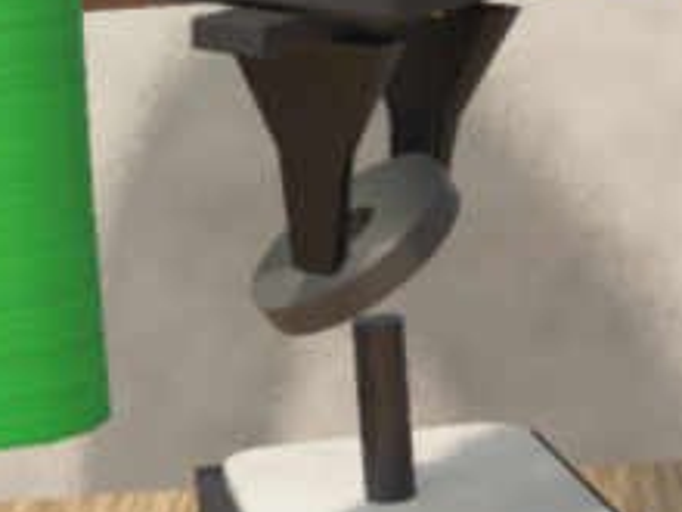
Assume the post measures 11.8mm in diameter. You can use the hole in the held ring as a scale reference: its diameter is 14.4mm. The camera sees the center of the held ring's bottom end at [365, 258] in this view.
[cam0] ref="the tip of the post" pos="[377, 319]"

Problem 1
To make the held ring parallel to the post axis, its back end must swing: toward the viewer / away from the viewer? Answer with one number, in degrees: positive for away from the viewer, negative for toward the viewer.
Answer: +16
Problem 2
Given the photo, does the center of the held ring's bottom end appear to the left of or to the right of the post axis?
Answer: Left
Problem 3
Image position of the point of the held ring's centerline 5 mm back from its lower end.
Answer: [351, 239]
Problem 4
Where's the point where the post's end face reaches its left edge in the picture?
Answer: [351, 321]
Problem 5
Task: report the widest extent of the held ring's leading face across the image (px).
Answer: 229 px
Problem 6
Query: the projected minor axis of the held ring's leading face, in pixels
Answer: 86 px
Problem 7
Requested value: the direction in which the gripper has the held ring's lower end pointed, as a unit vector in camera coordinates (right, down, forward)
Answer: [0.55, 0.74, 0.39]
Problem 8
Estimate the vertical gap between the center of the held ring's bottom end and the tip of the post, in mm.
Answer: 23.7 mm
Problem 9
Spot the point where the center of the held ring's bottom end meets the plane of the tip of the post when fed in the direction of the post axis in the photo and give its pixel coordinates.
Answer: [374, 372]
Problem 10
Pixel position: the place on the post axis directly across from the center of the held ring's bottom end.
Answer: [370, 214]
